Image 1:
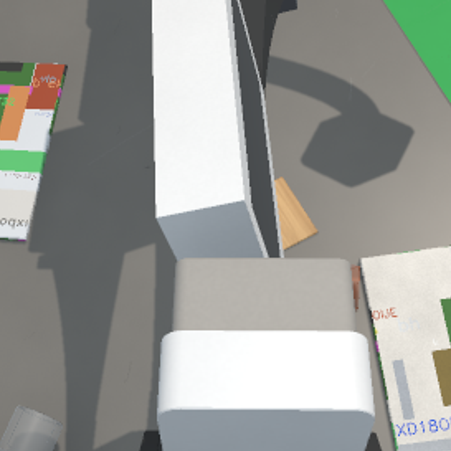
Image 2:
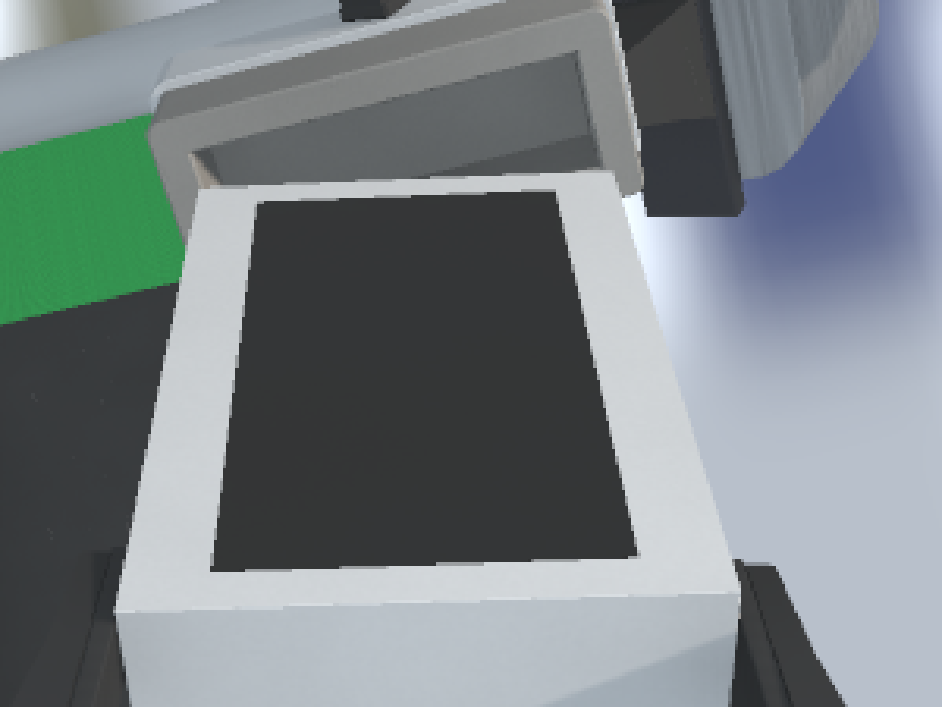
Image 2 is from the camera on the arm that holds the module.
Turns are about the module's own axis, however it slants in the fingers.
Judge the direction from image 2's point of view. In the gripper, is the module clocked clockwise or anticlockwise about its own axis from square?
Anticlockwise
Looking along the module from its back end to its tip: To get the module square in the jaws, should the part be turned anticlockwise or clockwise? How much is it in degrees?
Clockwise, 3°
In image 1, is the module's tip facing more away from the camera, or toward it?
Toward
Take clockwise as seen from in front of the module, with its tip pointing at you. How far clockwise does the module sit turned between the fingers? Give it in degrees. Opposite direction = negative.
3
